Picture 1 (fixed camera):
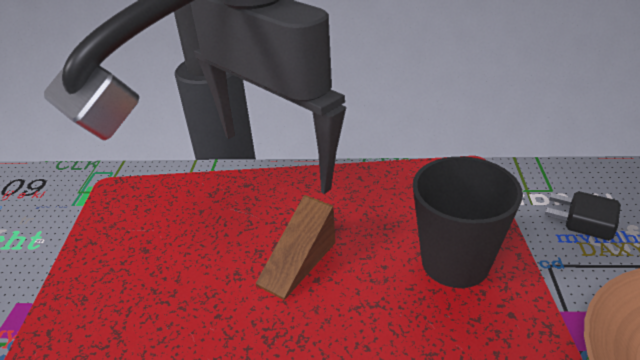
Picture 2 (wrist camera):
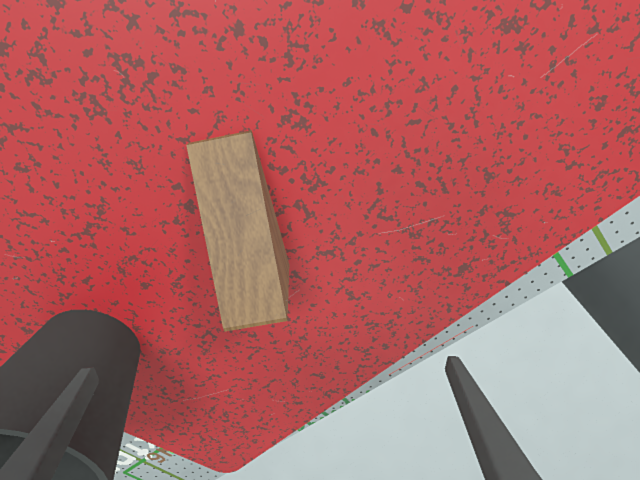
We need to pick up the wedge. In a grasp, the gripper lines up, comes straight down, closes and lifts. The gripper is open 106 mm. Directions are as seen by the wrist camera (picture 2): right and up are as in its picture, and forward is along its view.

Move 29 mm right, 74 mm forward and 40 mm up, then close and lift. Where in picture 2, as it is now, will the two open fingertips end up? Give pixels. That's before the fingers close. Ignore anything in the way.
[241, 240] and [459, 236]

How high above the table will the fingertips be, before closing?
10 mm

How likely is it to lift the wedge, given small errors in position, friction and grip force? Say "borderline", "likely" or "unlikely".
unlikely

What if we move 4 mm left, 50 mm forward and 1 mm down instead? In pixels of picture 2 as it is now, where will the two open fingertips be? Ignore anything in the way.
[149, 337] and [400, 330]

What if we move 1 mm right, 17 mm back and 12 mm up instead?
[66, 346] and [470, 334]

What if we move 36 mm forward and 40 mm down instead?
[146, 448] and [418, 437]
